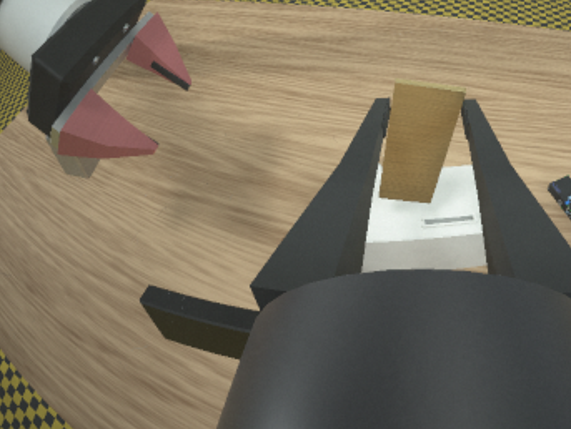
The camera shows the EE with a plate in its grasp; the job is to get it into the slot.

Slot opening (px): (449, 219)
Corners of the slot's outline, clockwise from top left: (424, 219), (472, 214), (473, 219), (425, 224)
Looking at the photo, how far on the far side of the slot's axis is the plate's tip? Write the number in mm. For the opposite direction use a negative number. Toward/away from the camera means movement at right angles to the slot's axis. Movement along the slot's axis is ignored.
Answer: -1.8
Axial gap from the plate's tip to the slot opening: 25.5 mm
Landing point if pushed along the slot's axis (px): (406, 221)
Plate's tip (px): (404, 199)
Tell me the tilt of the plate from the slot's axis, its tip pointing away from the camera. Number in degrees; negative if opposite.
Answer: +1
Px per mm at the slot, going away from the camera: 1.3
